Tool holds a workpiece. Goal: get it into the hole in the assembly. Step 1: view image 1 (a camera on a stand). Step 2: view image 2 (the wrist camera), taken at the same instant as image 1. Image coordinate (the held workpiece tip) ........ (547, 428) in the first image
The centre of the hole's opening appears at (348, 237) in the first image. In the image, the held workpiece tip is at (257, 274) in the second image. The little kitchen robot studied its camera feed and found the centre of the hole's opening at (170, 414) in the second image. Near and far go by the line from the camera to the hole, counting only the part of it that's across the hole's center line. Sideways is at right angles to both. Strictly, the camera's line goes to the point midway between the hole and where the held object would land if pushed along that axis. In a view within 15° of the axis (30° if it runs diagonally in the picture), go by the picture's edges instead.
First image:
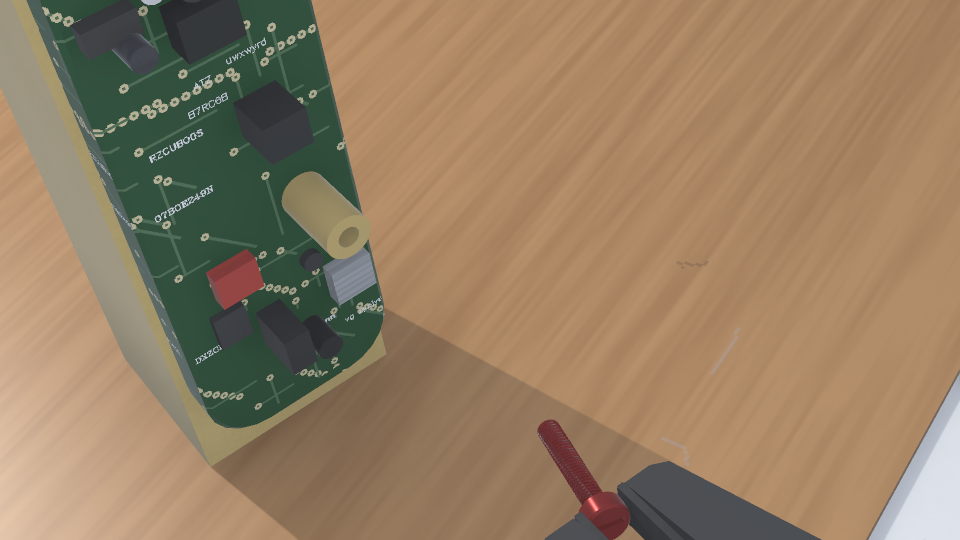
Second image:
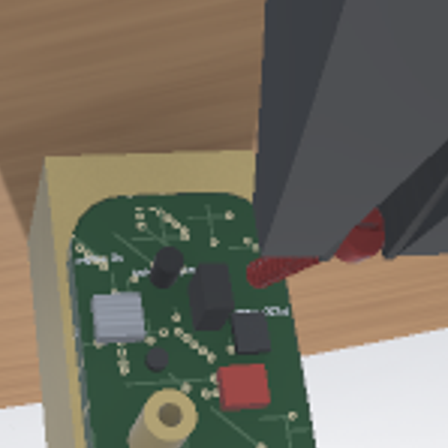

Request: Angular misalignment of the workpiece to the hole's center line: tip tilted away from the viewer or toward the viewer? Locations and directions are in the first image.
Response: Away
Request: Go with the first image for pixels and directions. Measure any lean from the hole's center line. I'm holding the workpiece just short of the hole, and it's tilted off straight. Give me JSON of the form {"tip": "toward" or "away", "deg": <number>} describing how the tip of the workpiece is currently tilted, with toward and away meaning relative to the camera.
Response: {"tip": "away", "deg": 17}
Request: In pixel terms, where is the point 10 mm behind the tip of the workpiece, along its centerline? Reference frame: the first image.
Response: (579, 478)
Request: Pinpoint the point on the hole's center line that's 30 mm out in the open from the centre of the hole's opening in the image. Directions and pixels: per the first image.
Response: (474, 357)
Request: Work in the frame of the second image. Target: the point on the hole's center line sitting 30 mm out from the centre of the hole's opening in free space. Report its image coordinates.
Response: (222, 331)
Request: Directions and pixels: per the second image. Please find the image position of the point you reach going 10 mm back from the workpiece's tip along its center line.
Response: (311, 250)
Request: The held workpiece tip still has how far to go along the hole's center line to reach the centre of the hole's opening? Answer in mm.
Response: 45.3 mm
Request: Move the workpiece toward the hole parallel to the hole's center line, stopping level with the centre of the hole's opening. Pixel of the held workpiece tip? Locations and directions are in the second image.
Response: (170, 414)
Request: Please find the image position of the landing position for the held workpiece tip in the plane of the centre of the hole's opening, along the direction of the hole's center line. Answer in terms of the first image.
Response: (349, 237)
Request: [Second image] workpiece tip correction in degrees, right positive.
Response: 16
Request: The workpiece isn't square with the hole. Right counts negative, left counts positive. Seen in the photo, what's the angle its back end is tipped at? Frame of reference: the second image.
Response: -16°
